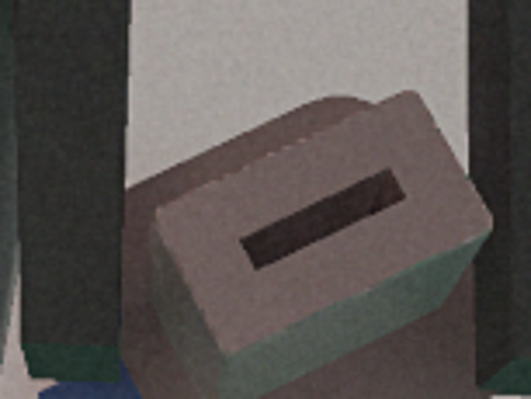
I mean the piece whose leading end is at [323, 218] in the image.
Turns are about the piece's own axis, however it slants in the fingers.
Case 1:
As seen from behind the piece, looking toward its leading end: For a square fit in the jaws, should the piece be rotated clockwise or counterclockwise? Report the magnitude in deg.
Counterclockwise, 28 degrees

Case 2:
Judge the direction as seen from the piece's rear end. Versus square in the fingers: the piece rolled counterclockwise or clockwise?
Clockwise

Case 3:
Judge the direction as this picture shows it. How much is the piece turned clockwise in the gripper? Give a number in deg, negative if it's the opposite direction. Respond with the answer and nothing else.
-28
